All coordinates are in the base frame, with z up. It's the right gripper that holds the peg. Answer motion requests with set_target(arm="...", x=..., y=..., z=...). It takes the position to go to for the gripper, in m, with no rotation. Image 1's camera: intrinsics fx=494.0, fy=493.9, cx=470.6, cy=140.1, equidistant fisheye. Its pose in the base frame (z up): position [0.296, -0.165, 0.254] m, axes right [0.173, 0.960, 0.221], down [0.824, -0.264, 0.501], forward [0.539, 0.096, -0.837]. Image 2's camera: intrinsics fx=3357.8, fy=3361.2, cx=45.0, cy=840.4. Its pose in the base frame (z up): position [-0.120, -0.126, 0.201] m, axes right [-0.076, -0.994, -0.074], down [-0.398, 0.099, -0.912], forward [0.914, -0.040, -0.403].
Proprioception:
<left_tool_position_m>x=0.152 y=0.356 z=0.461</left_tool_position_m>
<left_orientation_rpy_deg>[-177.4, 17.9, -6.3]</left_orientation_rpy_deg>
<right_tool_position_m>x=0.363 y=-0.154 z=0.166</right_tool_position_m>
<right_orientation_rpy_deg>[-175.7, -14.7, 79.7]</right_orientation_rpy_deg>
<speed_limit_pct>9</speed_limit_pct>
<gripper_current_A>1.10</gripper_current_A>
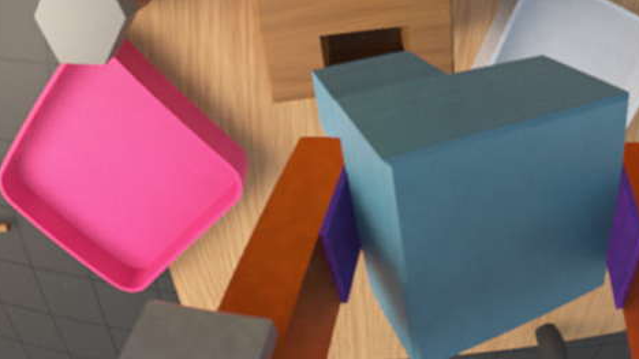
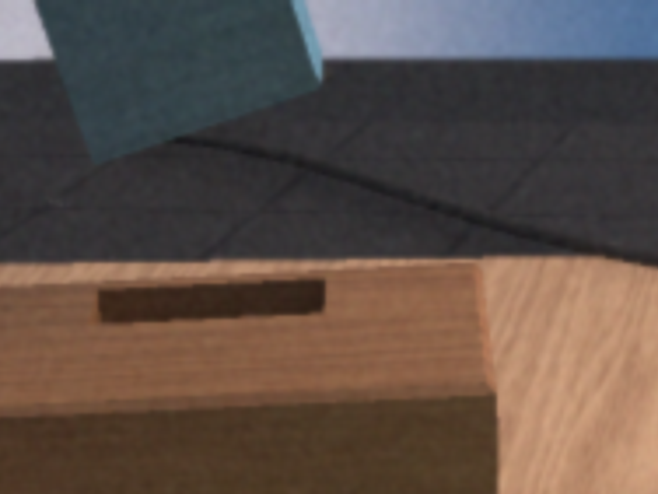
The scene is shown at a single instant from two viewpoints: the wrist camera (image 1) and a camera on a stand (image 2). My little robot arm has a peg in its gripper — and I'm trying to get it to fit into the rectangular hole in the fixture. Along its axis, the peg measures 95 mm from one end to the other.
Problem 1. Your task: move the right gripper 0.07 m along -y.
set_target(arm="right", x=0.363, y=-0.224, z=0.166)
